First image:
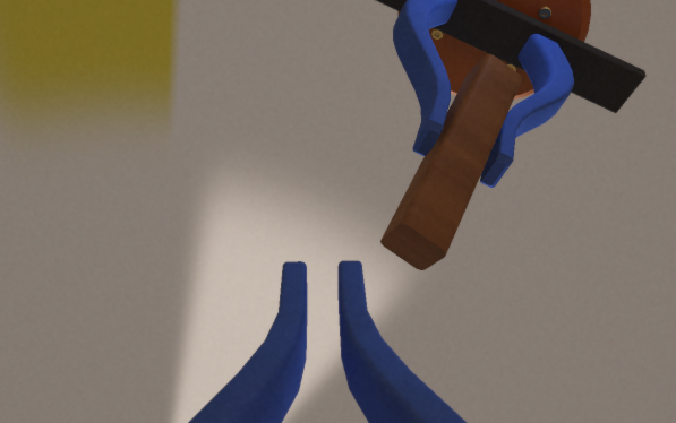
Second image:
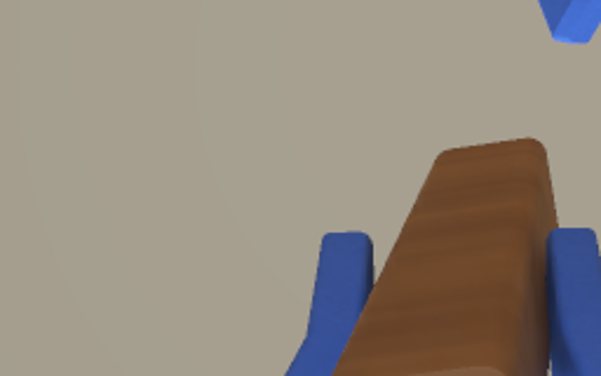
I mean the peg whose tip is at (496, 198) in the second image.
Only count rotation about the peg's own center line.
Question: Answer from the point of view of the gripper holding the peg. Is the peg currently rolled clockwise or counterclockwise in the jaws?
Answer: Counterclockwise
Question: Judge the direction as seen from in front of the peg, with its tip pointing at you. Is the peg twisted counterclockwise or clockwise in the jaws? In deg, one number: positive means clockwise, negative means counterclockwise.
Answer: 9
